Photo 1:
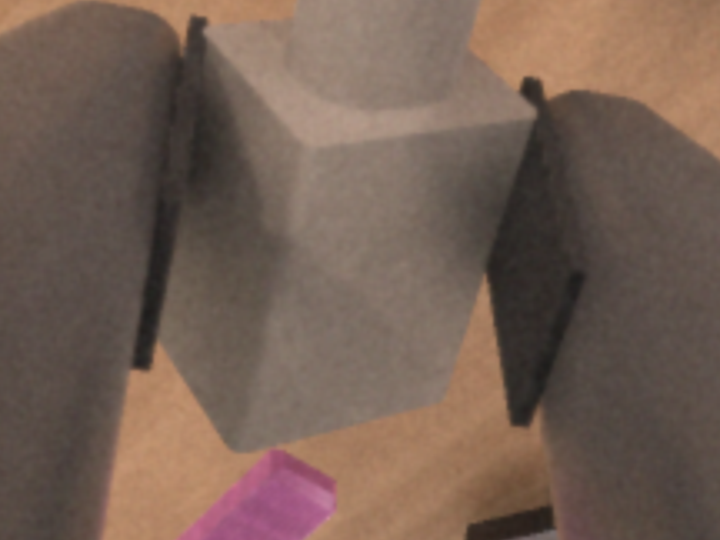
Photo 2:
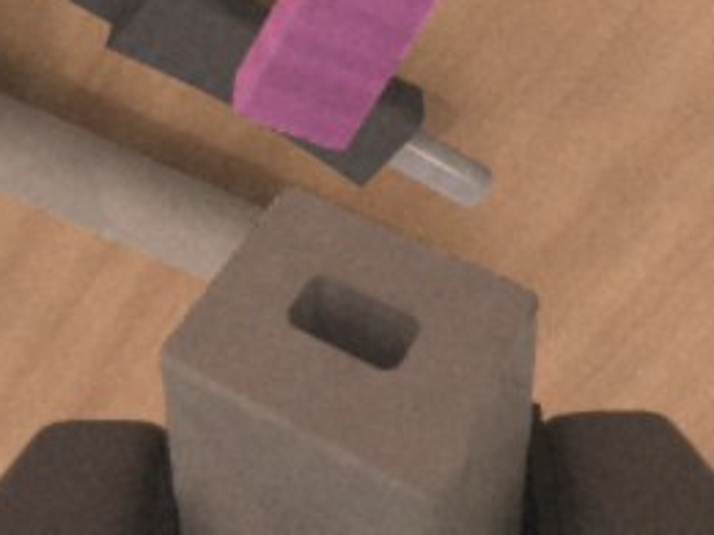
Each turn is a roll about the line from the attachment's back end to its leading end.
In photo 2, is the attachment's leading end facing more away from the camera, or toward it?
Toward
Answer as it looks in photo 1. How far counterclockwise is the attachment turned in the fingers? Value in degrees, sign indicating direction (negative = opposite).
30
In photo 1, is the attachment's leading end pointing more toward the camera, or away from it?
Away
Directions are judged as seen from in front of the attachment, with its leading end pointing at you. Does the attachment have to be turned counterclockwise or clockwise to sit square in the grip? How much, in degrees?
30° counterclockwise
